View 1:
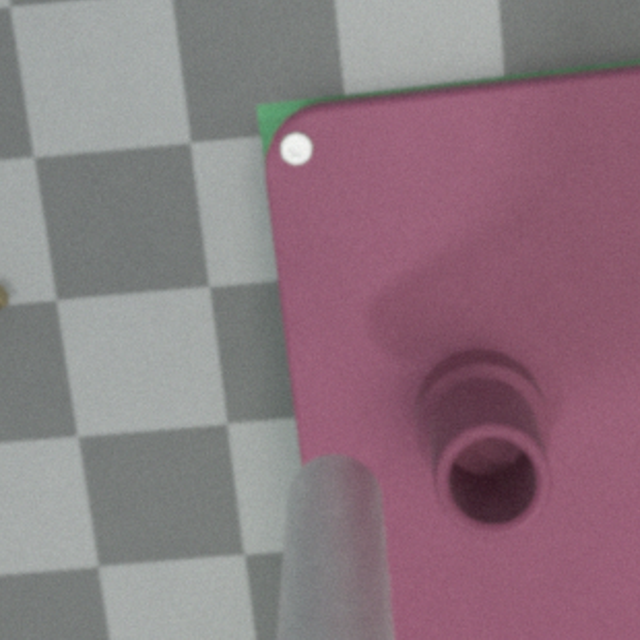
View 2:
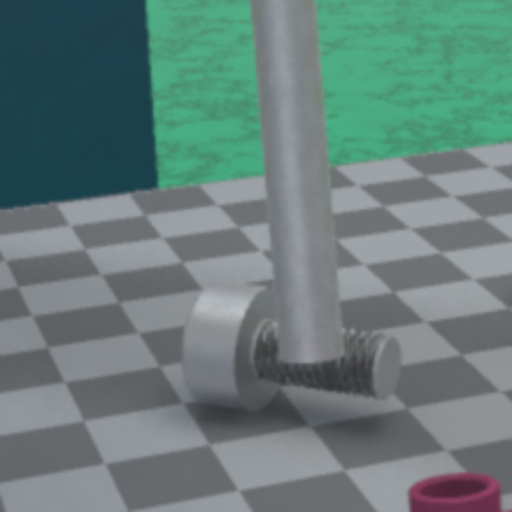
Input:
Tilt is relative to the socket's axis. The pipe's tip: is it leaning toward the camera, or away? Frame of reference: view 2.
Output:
toward
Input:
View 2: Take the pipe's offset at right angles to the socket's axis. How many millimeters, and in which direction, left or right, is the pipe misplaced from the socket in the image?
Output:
22.3 mm, left
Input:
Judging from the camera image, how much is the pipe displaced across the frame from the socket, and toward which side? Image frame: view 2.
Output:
22.3 mm toward the left
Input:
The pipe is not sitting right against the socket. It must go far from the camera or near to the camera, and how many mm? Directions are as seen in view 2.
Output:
Near to the camera, by 3.8 mm.
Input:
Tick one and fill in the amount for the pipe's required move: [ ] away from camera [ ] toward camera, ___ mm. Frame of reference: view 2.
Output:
Toward camera, 3.8 mm
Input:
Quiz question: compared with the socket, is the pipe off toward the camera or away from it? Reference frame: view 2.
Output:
Away from it
